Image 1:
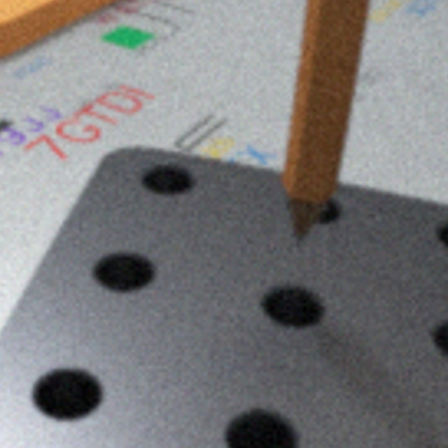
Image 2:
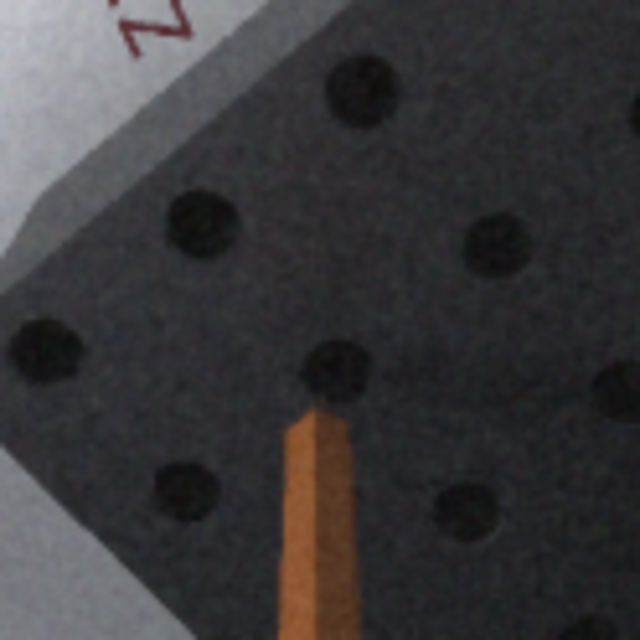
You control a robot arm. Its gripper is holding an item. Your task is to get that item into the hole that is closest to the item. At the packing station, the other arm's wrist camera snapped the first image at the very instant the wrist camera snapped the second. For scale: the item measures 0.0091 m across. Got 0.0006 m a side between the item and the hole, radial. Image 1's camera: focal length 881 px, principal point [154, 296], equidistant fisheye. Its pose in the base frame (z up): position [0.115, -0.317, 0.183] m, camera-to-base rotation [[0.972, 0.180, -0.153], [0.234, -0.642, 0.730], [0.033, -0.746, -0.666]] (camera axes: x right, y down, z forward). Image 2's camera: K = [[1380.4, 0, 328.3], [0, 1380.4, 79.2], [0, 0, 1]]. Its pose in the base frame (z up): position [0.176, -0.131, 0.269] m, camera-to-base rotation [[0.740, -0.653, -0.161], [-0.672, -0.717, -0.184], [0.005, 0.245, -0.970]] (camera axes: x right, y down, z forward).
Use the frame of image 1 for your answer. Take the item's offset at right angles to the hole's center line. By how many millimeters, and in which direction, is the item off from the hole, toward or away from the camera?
3.3 mm away from the camera

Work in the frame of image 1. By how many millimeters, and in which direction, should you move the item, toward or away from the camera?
3.3 mm toward the camera

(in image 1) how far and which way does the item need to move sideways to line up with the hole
0.9 mm right

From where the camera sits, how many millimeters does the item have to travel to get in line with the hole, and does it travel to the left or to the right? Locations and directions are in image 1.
0.9 mm, to the right
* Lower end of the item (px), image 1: [298, 246]
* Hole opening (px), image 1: [293, 305]
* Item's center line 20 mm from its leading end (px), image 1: [315, 146]
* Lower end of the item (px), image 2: [319, 397]
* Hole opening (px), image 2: [339, 374]
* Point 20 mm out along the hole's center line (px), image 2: [340, 441]
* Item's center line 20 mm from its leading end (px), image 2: [320, 470]
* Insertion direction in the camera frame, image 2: [0.00, -0.24, 0.97]
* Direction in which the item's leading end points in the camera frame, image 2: [-0.01, -0.25, 0.97]
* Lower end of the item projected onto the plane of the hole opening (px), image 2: [319, 363]
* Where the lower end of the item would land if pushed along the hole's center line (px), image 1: [290, 292]
